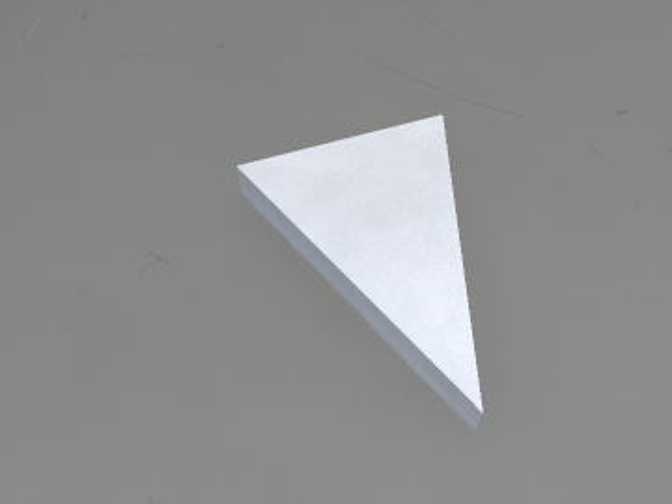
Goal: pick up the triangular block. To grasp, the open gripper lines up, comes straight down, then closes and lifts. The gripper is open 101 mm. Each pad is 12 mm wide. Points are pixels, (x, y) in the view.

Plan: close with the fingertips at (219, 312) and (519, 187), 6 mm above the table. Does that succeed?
Yes.
